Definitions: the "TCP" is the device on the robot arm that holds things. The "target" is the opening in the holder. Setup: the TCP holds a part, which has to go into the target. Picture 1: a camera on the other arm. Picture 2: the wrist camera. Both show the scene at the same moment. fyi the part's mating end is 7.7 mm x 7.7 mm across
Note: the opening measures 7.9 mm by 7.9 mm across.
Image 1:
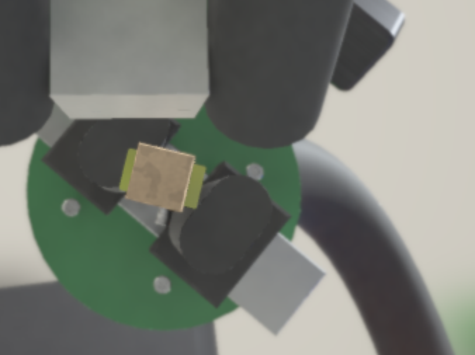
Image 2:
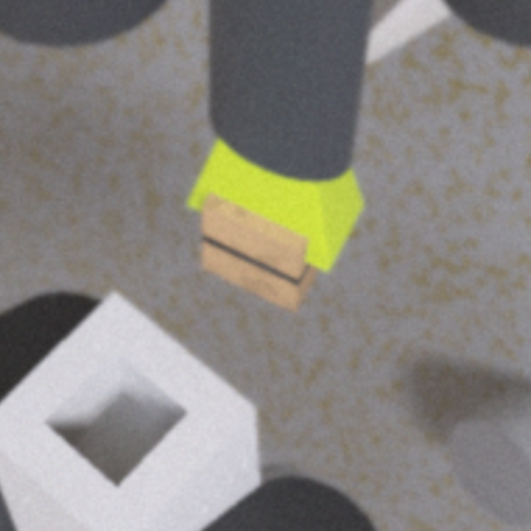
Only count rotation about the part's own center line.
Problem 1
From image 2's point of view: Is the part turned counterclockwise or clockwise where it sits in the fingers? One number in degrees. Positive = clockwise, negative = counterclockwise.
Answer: 26

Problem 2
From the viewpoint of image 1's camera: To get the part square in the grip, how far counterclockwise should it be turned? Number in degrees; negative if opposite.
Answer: -26

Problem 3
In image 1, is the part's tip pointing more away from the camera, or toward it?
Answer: Toward

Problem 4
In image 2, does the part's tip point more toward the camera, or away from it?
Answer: Away

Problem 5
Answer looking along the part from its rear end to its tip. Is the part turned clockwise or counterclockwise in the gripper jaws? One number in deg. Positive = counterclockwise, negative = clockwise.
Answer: -26

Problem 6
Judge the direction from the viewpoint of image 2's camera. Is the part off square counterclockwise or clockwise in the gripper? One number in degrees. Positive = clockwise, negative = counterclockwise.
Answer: 26
